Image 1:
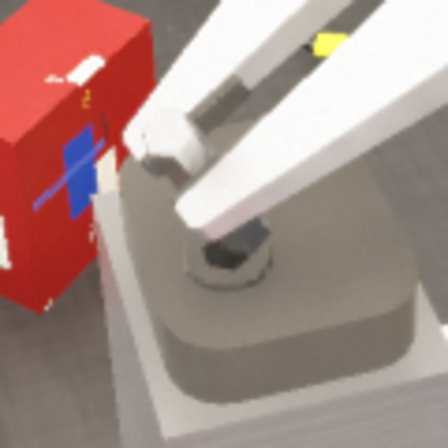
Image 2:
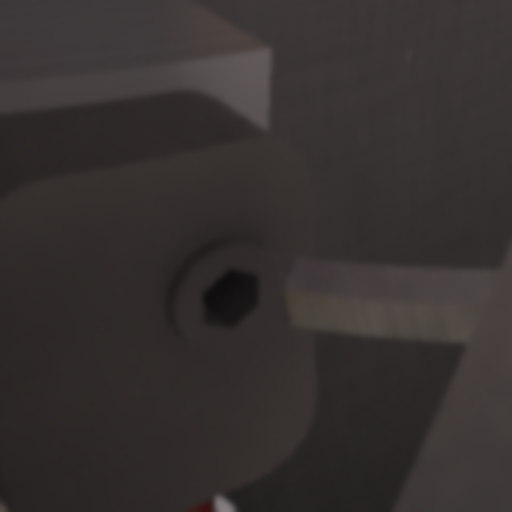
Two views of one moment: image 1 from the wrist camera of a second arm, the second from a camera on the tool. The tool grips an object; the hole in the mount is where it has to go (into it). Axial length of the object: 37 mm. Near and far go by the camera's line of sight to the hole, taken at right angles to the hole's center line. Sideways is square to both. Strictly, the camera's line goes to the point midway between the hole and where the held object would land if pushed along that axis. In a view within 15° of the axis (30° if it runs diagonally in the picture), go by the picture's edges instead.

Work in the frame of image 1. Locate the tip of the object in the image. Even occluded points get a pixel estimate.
(247, 233)
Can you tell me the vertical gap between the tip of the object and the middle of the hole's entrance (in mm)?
13.0 mm
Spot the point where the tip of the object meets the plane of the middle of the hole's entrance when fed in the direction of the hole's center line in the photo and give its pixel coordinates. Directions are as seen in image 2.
(219, 233)
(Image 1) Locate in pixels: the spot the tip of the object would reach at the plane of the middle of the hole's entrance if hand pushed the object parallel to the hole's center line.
(250, 290)
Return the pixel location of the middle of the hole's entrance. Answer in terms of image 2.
(231, 299)
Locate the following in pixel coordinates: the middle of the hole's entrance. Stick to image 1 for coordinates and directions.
(227, 252)
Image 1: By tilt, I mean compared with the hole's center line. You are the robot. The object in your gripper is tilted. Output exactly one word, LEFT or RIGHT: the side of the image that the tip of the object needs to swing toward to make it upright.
LEFT
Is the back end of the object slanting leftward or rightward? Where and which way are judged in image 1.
It slants leftward.
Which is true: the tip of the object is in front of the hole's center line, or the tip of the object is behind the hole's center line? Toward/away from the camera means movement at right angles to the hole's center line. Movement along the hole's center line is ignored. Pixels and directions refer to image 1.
In front
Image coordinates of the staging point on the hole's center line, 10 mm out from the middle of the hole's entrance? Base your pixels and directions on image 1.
(224, 208)
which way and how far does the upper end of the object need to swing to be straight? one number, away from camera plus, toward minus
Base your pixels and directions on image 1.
+21.2°
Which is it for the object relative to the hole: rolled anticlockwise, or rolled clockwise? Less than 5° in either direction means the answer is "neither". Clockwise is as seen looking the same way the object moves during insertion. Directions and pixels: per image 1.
neither
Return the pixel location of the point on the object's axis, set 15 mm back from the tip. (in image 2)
(446, 305)
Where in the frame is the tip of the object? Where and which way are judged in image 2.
(300, 293)
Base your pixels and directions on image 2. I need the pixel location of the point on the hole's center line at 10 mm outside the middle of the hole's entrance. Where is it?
(291, 345)
